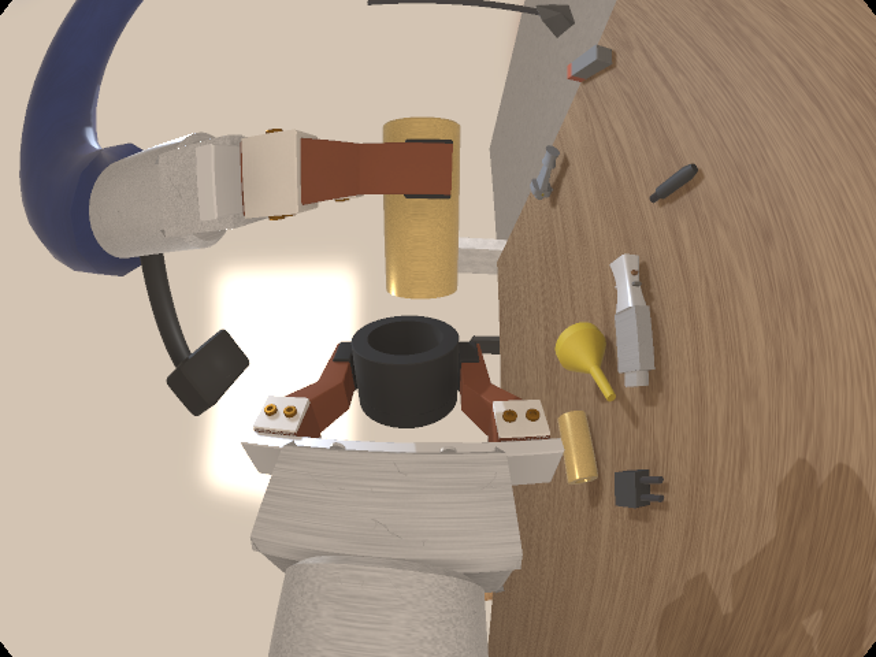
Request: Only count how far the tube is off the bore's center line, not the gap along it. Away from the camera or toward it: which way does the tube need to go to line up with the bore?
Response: away

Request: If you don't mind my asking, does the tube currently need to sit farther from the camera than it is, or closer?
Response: farther

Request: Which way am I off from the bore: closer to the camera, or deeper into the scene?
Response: Closer to the camera.

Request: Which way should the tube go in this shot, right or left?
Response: It should go left.

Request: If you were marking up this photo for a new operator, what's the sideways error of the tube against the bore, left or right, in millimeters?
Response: Right, 7 mm

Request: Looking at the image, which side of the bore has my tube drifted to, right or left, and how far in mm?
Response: Right, 7 mm
